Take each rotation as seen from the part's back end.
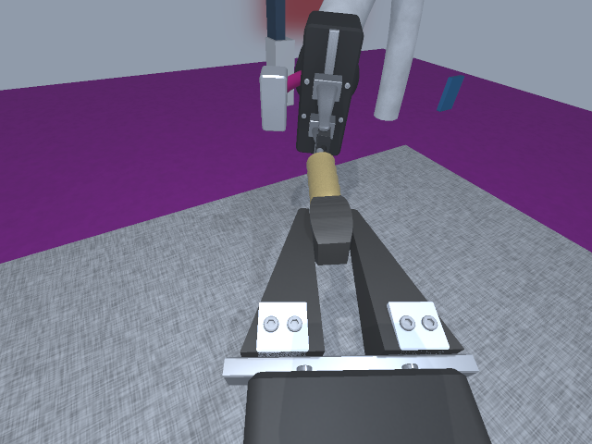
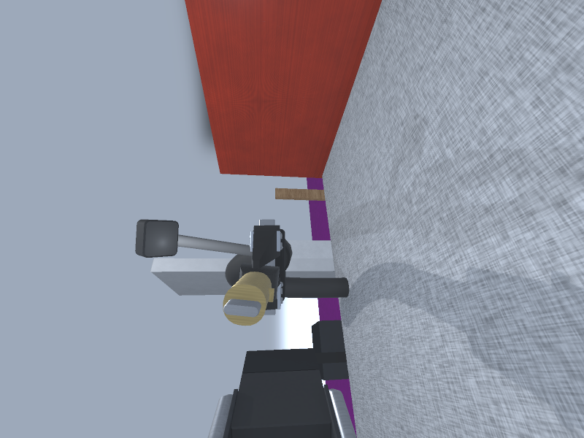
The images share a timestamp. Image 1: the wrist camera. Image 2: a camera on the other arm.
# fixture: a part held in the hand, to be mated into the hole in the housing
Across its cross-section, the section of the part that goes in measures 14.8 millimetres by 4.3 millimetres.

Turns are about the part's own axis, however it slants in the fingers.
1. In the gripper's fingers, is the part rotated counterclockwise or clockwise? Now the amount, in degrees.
Counterclockwise, 6.6°
